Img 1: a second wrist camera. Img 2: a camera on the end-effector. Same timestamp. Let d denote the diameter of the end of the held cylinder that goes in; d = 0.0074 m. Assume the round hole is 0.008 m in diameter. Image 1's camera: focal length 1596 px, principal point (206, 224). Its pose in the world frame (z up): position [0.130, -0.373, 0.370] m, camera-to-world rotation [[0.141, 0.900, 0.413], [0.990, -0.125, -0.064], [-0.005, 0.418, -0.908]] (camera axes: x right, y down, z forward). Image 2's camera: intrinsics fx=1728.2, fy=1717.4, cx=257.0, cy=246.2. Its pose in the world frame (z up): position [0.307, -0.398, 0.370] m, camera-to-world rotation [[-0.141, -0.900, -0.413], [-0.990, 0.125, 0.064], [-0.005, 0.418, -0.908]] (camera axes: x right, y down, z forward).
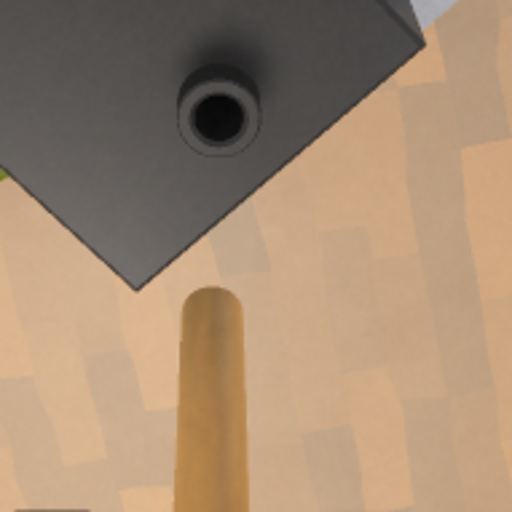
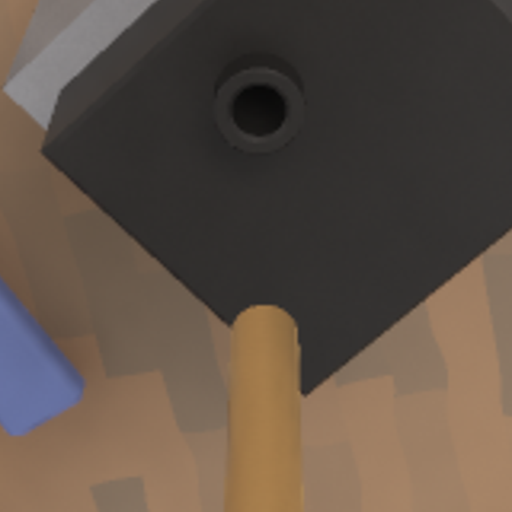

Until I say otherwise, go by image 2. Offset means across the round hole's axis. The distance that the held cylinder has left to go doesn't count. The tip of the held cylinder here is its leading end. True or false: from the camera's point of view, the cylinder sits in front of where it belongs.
False

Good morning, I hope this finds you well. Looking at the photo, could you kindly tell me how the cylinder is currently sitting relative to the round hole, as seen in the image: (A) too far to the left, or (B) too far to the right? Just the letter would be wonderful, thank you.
B

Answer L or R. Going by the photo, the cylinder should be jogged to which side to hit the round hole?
L
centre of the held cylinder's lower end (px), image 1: (212, 313)
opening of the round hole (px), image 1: (218, 119)
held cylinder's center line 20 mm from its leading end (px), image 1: (212, 400)
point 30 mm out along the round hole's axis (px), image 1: (219, 195)
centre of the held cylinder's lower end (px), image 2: (264, 334)
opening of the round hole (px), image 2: (259, 112)
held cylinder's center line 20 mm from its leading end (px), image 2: (264, 427)
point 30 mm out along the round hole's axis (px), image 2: (258, 192)
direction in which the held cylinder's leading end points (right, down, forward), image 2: [0.01, -0.42, 0.91]
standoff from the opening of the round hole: 68 mm
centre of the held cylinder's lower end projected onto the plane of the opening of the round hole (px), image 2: (265, 119)
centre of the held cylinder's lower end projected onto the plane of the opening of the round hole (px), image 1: (213, 113)
